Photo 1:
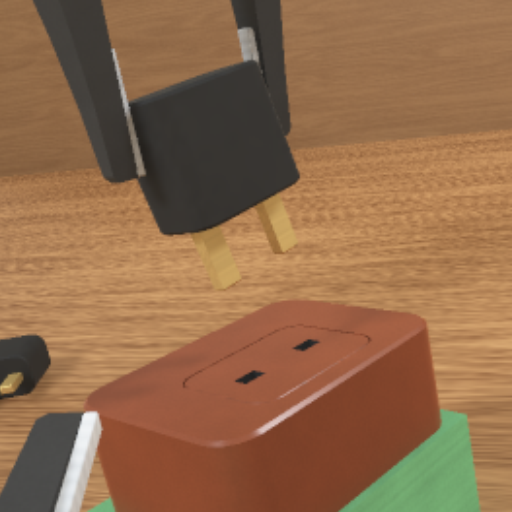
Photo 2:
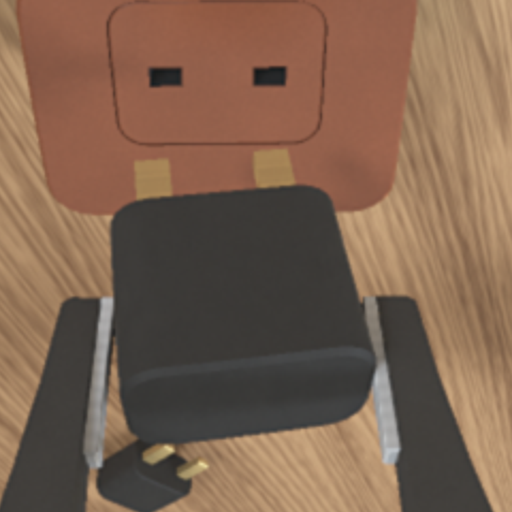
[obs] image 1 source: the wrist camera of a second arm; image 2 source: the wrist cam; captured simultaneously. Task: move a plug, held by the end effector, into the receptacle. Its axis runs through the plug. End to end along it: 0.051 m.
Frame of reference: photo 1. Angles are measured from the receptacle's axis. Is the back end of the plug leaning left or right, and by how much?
Left, 10°
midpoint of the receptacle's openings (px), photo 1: (279, 360)
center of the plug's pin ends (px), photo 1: (258, 267)
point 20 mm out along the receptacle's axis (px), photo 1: (264, 293)
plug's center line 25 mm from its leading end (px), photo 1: (223, 180)
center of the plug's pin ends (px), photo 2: (211, 160)
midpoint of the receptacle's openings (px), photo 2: (217, 76)
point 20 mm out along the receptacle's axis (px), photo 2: (215, 133)
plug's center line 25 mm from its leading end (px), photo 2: (227, 266)
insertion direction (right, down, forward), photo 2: [-0.09, -0.63, 0.77]
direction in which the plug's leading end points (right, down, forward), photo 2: [-0.21, -0.71, 0.68]
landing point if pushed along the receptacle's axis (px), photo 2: (214, 80)
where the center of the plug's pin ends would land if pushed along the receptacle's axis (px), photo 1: (278, 359)
